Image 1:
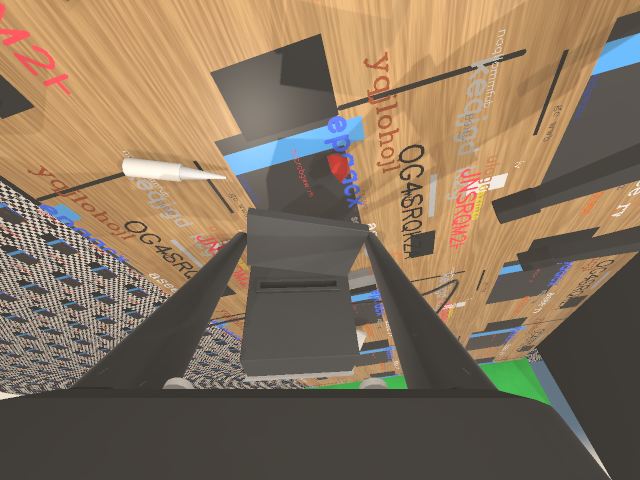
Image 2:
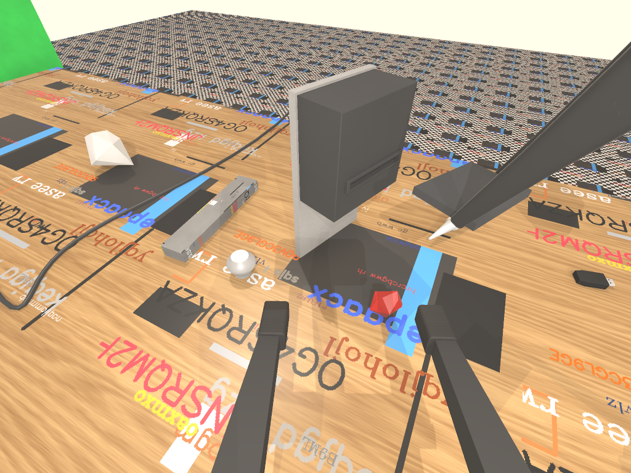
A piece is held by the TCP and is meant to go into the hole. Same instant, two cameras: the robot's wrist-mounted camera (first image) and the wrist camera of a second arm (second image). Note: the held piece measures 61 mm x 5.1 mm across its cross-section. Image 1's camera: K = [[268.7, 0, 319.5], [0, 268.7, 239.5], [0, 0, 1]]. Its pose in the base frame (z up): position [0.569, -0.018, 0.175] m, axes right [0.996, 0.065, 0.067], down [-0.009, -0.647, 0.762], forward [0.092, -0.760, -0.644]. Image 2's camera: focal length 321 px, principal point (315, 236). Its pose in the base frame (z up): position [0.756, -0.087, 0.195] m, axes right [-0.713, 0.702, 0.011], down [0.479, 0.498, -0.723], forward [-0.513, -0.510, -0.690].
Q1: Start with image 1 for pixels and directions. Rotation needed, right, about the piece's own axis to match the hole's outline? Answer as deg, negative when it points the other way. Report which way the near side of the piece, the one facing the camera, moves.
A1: +3.8

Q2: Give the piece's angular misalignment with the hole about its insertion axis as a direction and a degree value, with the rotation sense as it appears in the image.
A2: clockwise 3.8 deg

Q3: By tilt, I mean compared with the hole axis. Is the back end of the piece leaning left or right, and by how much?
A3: Right, 7.8°

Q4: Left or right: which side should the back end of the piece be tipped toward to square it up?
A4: Left

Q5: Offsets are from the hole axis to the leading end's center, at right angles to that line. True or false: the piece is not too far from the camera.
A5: True

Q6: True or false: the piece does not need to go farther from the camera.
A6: False

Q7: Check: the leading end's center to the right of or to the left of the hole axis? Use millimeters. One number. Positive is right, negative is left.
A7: 0

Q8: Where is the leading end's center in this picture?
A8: (298, 267)

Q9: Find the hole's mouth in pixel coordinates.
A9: (298, 284)

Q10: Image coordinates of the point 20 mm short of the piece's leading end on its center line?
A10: (303, 247)

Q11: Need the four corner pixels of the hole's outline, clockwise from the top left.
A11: (259, 282), (336, 280), (336, 286), (259, 288)

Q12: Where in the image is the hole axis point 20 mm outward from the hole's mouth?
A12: (298, 270)

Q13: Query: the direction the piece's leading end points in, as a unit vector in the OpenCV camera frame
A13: [-0.20, 0.64, 0.74]

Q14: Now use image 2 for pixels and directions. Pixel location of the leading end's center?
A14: (443, 176)

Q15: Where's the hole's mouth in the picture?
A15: (376, 170)

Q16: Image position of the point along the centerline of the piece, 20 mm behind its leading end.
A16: (470, 190)

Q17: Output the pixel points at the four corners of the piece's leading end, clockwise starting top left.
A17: (413, 186), (471, 161), (468, 167), (411, 193)

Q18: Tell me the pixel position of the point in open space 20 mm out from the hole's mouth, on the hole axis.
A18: (397, 181)

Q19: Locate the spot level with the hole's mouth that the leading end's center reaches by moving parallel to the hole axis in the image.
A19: (380, 148)

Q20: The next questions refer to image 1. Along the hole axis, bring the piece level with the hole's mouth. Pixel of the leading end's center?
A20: (298, 306)
